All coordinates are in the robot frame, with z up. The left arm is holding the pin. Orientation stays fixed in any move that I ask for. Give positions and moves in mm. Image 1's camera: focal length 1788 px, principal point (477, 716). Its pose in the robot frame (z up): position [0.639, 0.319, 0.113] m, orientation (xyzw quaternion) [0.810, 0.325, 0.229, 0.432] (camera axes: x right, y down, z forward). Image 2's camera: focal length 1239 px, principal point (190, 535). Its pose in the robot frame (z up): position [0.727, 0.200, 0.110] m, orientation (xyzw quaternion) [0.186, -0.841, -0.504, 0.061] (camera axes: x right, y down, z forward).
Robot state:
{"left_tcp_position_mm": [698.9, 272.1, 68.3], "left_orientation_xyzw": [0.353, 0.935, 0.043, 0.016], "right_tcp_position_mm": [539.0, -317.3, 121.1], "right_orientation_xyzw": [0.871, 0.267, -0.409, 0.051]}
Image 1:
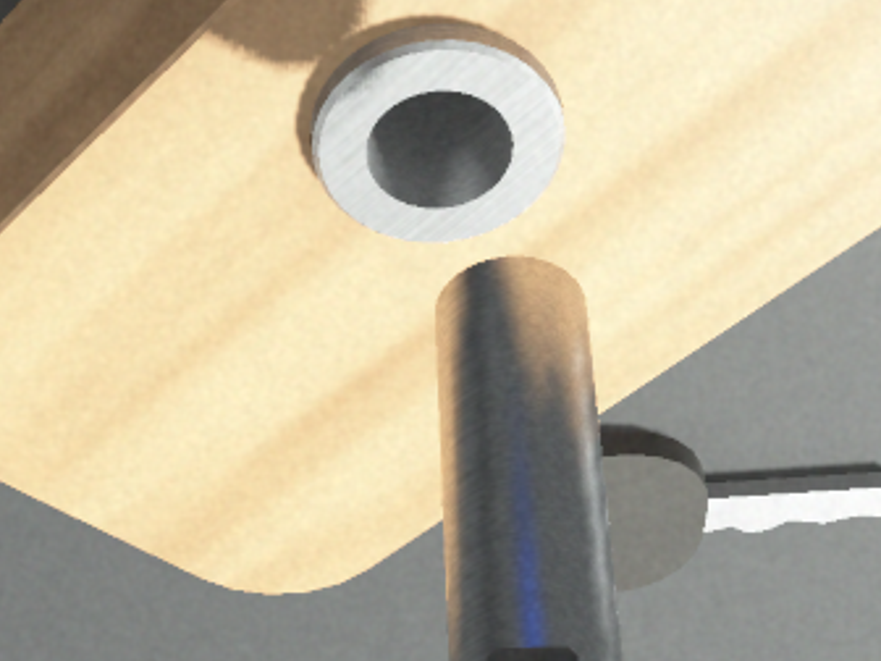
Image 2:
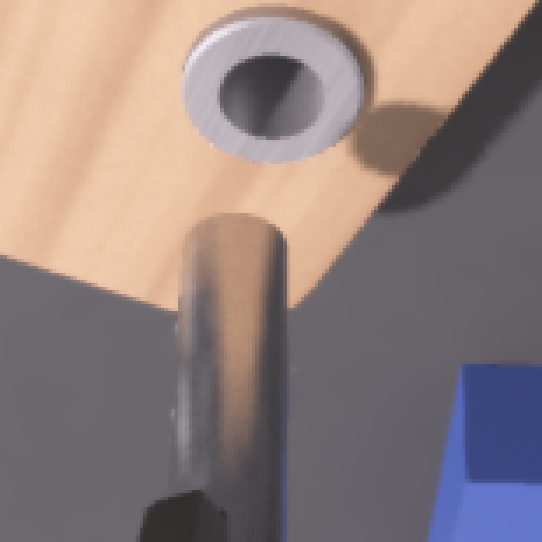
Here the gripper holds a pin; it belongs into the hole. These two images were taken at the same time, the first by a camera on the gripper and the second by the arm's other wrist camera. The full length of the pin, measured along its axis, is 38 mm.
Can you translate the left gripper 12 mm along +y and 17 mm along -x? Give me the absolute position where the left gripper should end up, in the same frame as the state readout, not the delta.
[681.9, 284.1, 68.3]
